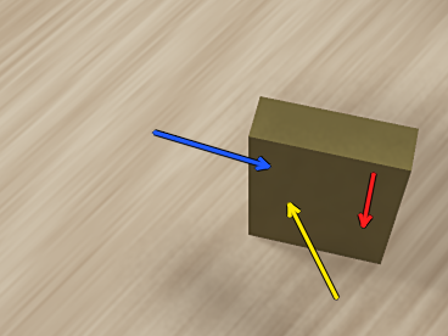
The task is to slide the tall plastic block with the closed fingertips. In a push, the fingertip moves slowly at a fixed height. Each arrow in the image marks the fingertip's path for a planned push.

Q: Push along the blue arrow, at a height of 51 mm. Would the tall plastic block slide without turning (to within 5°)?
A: Yes.
